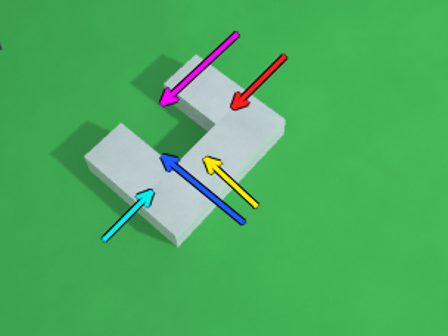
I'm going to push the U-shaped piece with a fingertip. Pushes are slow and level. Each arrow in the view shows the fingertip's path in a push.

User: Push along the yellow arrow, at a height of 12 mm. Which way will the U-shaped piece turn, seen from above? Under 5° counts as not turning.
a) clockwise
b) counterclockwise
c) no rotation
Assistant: c
